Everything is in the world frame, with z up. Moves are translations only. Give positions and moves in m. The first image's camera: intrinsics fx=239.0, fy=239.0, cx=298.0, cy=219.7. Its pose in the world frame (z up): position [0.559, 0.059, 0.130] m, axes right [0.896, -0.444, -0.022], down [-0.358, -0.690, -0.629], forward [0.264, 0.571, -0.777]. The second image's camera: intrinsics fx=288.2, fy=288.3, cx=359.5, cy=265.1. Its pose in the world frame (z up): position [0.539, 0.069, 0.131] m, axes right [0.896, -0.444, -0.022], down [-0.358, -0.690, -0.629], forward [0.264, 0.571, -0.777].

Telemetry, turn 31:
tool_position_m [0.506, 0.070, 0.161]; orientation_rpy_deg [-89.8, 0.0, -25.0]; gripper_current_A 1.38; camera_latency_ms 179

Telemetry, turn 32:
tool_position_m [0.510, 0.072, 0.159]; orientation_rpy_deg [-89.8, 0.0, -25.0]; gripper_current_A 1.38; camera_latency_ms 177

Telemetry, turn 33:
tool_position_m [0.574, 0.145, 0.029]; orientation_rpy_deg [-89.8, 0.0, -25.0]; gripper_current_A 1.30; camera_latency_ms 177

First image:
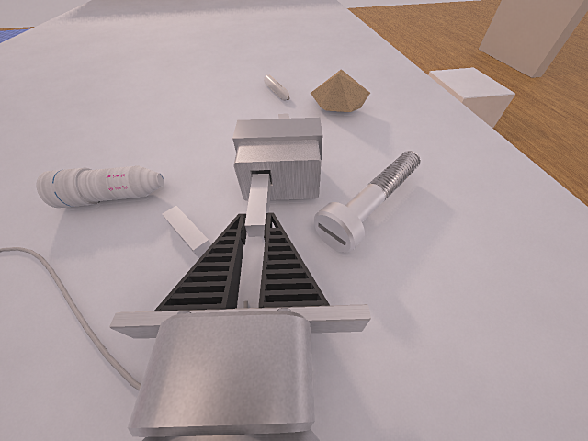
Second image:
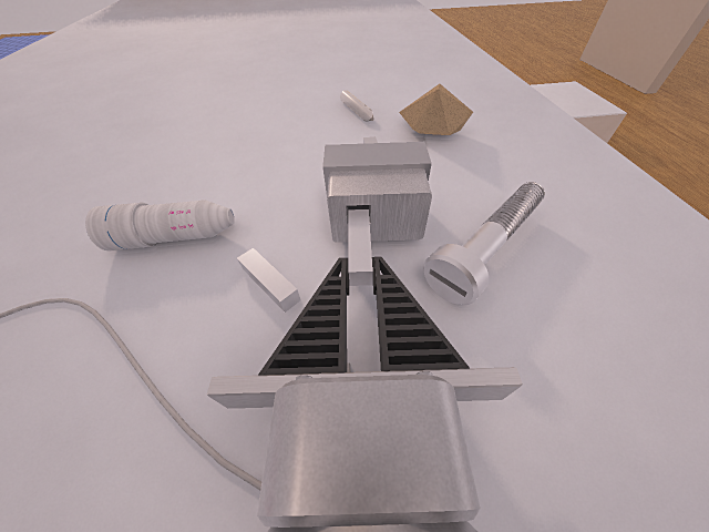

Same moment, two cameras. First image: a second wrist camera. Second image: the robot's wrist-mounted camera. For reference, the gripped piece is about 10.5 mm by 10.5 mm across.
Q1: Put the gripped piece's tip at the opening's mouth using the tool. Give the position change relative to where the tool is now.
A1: [0.001, 0.002, 0.000]
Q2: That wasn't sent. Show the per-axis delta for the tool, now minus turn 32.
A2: [0.064, 0.073, -0.130]
